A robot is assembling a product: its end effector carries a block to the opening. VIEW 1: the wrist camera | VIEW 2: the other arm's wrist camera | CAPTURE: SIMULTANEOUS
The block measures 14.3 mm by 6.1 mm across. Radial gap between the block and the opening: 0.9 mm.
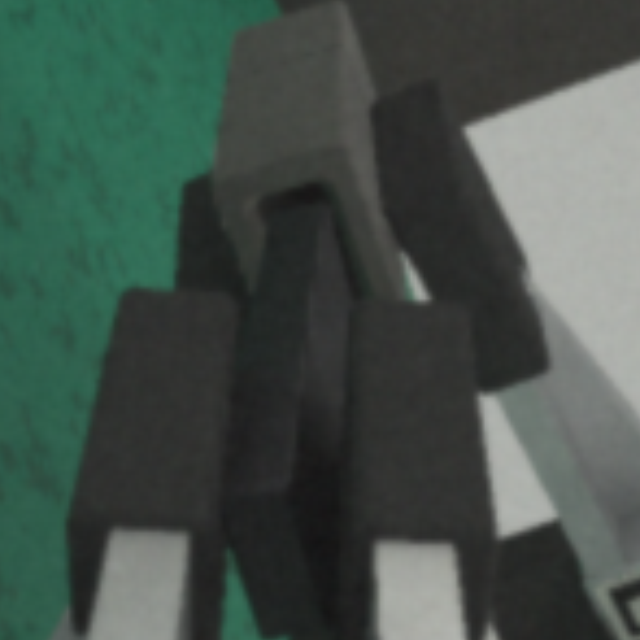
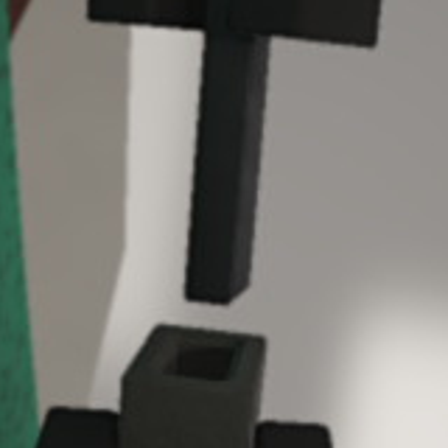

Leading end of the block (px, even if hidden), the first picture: (314, 266)
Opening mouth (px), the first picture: (310, 257)
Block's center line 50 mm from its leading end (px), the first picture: (278, 533)
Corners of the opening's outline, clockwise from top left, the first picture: (252, 204), (321, 184), (366, 308), (300, 326)
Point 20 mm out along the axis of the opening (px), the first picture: (308, 353)
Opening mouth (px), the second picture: (200, 354)
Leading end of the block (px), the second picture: (217, 296)
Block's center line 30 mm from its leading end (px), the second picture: (237, 58)
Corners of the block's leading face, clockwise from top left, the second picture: (186, 302), (208, 286), (246, 290), (228, 306)
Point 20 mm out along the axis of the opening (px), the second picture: (213, 198)
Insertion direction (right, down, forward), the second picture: [-0.09, 0.94, 0.34]
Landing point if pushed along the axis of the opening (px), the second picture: (212, 349)
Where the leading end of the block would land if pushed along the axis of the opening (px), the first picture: (315, 235)

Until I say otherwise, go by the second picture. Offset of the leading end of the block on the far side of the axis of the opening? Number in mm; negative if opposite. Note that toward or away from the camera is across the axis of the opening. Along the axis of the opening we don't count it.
2.3

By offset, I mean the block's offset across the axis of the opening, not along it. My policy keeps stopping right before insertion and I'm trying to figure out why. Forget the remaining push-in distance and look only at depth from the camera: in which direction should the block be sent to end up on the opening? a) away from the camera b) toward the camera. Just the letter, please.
b

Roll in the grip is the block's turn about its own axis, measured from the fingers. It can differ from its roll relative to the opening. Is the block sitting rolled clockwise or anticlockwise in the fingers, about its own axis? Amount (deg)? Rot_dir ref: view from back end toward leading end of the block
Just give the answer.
Anticlockwise, 17 degrees

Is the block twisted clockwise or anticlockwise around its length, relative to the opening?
Clockwise

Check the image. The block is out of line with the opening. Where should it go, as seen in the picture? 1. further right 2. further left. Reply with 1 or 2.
2

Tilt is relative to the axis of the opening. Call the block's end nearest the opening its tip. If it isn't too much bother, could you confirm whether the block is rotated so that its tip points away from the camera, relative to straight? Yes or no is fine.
No

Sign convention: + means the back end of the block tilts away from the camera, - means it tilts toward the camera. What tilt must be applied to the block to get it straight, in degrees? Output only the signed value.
-5
